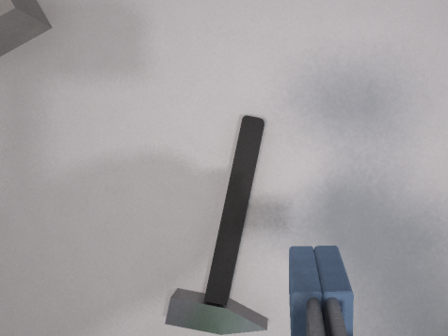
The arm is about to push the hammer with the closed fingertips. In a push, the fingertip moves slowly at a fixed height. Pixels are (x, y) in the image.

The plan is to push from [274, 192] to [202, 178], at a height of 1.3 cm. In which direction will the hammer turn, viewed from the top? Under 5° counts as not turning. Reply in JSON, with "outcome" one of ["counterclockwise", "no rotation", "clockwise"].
{"outcome": "counterclockwise"}

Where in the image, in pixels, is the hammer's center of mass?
[213, 300]
